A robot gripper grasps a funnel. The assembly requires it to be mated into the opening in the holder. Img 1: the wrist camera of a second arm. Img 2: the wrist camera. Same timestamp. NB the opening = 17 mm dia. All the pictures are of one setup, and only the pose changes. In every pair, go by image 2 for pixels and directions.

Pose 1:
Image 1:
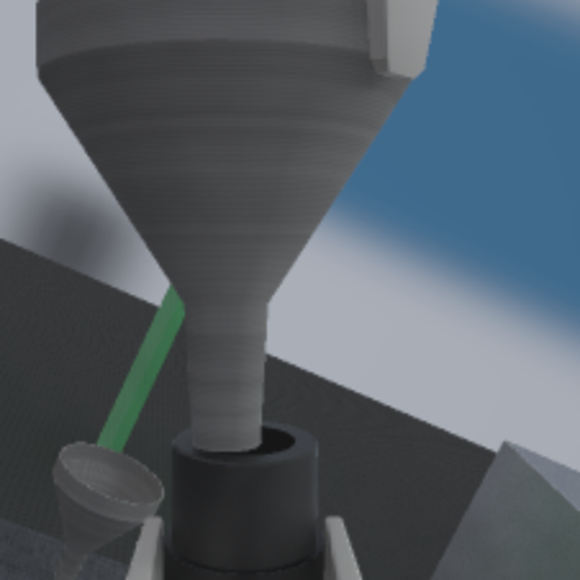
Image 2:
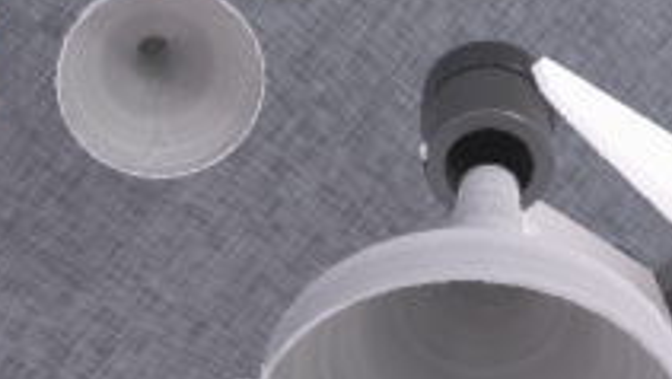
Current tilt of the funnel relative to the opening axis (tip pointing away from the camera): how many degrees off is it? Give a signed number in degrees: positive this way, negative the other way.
2
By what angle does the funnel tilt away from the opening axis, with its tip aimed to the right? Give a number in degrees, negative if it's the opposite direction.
3
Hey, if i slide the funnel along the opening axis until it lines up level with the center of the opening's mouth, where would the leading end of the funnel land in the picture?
(489, 189)

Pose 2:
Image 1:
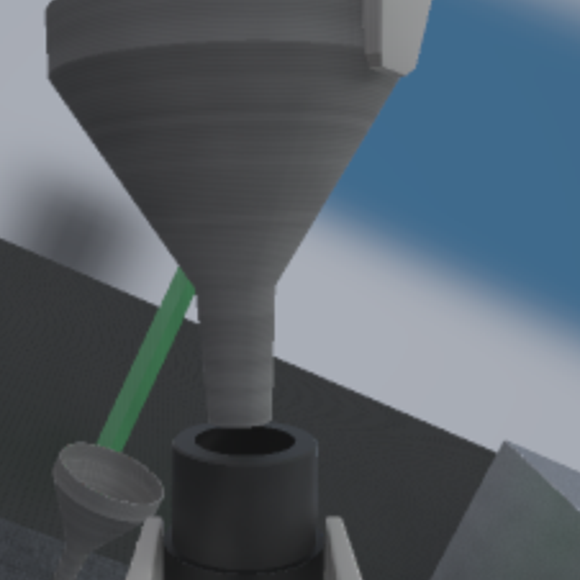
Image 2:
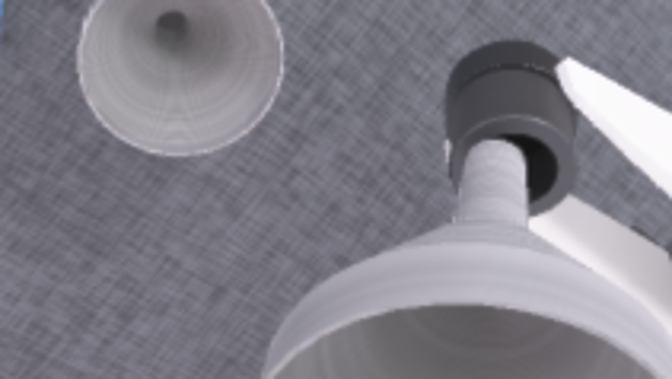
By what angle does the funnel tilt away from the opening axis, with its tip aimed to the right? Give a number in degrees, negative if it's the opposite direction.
3
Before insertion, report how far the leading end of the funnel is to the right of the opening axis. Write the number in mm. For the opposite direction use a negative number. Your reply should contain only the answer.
-3.4
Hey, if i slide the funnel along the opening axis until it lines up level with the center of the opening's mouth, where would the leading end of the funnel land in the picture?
(494, 158)

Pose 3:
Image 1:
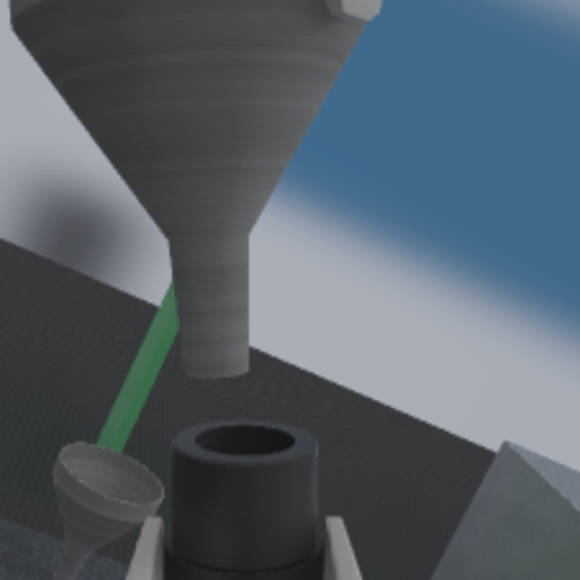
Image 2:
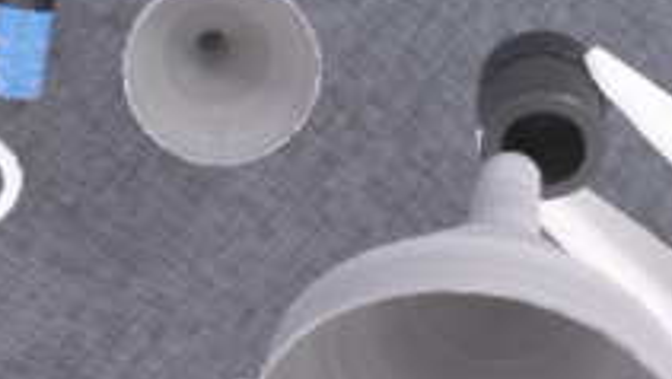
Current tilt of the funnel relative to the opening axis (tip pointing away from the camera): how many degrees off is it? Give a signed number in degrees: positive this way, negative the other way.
-1
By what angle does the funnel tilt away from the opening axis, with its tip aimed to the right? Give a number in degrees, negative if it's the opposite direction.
4
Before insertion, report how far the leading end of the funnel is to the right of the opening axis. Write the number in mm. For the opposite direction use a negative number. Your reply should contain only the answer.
-6.4
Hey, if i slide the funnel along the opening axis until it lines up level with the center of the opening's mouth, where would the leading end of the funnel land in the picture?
(510, 148)

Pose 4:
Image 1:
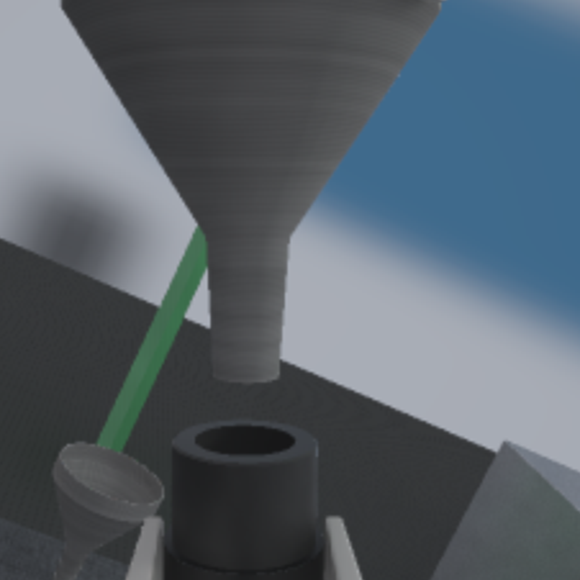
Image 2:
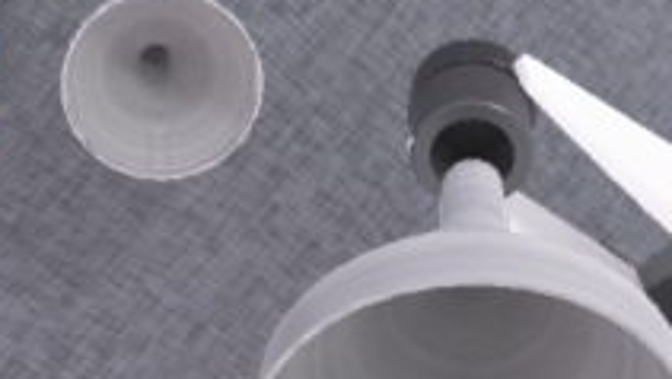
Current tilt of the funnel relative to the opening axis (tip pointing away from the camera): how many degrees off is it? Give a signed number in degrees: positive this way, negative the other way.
0
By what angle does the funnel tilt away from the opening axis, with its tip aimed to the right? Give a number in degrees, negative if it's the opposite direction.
0
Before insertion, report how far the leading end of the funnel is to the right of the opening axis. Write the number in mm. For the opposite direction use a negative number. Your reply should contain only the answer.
0.0
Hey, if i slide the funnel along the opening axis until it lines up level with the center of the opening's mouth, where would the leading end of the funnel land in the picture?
(472, 156)
